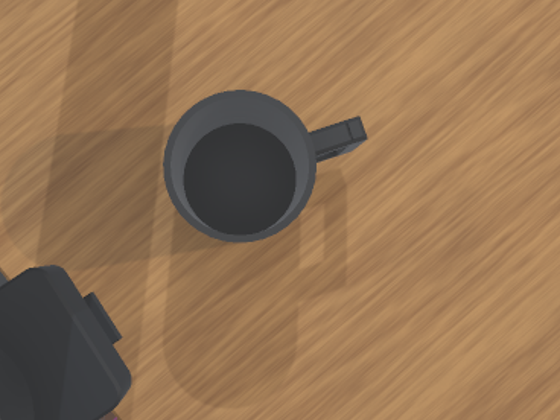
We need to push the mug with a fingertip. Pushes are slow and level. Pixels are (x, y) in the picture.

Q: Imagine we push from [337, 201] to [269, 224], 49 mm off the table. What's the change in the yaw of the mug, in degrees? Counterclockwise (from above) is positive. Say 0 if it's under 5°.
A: -22
